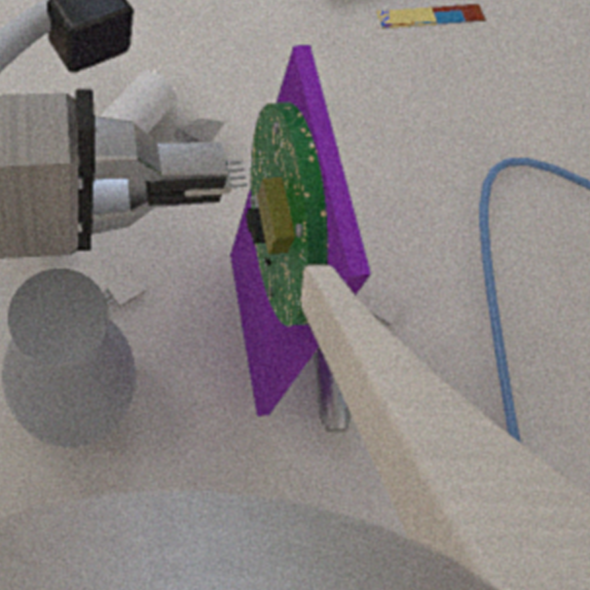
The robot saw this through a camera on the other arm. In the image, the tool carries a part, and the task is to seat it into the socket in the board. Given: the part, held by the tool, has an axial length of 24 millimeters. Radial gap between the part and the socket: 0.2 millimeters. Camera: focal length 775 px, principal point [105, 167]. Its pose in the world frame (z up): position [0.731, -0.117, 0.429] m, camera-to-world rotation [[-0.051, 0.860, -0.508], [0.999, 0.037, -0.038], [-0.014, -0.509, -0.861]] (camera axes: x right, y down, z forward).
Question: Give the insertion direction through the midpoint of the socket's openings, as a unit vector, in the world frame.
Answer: [-0.12, 0.99, 0.00]

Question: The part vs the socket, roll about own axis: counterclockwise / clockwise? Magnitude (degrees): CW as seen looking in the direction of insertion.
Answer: Can't tell exactly from this view: probably between 24 deg clockwise and 7 deg counterclockwise. I'd look again from closer, or from another side.
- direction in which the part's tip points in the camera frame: [1.00, -0.04, 0.06]

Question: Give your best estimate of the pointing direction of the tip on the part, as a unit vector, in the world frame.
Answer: [-0.12, 0.99, -0.05]

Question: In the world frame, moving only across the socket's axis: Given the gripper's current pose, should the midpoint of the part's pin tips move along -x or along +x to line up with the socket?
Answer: +x

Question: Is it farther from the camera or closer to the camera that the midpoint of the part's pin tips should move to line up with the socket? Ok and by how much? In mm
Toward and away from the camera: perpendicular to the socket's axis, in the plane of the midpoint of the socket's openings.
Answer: Can't tell exactly from this view: somewhere between 14 mm closer and 1 mm farther. A closer look or another angle would help.

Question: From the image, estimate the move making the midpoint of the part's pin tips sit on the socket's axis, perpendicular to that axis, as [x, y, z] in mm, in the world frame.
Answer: [15.7, 1.9, -6.6]
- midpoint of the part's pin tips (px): [244, 173]

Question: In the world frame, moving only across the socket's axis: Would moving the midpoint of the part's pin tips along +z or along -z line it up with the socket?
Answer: -z
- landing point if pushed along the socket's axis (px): [261, 172]
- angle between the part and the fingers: 0 deg
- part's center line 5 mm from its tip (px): [231, 174]
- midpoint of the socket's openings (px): [265, 216]
